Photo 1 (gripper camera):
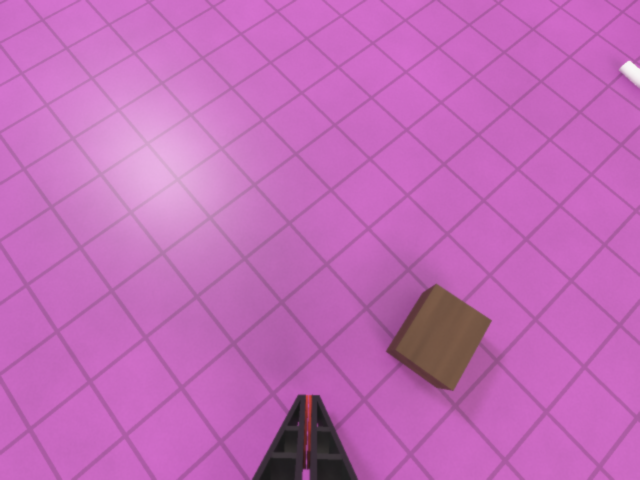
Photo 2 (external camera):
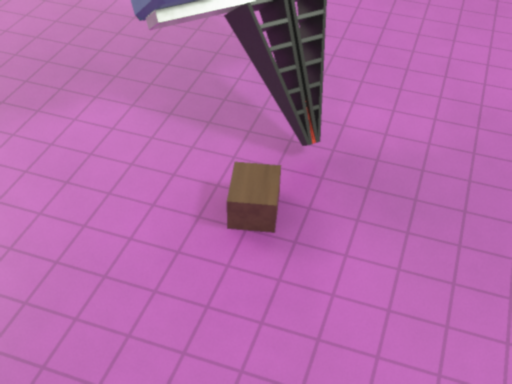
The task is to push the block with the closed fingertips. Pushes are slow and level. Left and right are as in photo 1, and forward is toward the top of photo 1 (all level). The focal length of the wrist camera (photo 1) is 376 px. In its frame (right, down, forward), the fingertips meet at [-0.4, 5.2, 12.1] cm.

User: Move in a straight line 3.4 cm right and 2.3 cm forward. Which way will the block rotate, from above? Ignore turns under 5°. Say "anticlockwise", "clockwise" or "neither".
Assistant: clockwise

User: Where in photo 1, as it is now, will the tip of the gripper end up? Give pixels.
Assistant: [407, 331]

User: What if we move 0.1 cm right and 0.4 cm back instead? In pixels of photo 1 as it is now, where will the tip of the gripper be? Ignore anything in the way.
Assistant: [312, 418]

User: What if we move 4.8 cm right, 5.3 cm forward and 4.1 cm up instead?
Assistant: [490, 200]
